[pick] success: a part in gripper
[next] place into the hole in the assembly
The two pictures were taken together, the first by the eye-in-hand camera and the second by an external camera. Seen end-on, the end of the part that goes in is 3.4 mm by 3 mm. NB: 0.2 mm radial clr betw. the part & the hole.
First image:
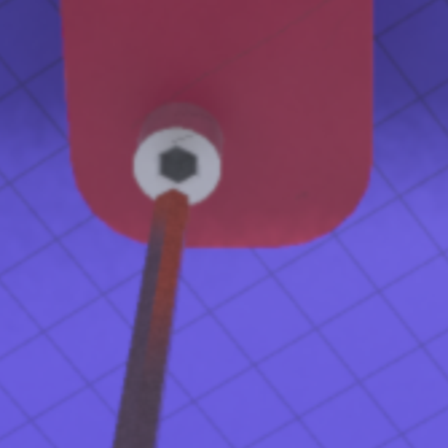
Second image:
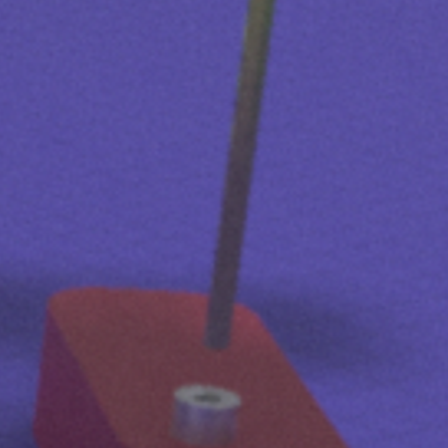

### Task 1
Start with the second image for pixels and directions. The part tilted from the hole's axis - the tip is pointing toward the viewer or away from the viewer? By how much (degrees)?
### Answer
0°
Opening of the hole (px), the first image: [177, 167]
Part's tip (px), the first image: [173, 203]
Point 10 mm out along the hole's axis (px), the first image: [168, 225]
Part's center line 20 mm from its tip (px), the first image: [151, 339]
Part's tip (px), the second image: [215, 347]
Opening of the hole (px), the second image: [207, 396]
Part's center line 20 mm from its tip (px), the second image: [236, 190]
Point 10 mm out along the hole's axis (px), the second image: [218, 320]
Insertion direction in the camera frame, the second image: [-0.08, 0.93, 0.36]
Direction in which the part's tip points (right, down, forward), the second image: [-0.08, 0.93, 0.36]
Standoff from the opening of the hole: 6 mm
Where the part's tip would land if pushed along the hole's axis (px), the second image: [208, 396]
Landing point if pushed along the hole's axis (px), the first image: [178, 166]
